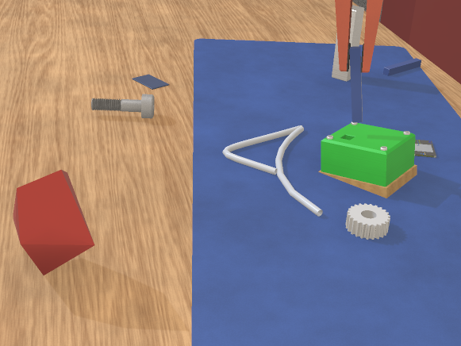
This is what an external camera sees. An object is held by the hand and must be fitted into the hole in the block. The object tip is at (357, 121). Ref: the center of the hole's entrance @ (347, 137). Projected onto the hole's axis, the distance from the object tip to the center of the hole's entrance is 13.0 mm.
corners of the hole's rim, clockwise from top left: (339, 137), (345, 134), (355, 136), (349, 139)
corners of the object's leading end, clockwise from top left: (352, 119), (362, 119), (362, 122), (352, 122)
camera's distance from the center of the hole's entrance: 60.6 cm
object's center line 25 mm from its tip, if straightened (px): (357, 92)
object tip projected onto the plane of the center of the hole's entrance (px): (357, 135)
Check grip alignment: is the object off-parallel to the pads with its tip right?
yes
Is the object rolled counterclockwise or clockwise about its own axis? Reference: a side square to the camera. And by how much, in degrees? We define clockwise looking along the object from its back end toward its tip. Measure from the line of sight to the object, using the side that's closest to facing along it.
Unclear from this view: probably between 25 deg clockwise and 22 deg counterclockwise. I'd look again from closer, or from another side.
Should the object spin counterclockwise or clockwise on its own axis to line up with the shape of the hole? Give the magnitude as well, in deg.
Unclear from this view: somewhere between 49 deg clockwise and 3 deg clockwise. I'd look again from closer, or from another side.
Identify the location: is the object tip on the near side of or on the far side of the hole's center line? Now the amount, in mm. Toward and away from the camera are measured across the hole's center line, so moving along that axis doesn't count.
Can't tell exactly from this view: somewhere between 4.0 mm to the near side and 7.0 mm to the far side. A closer look or another angle would help.
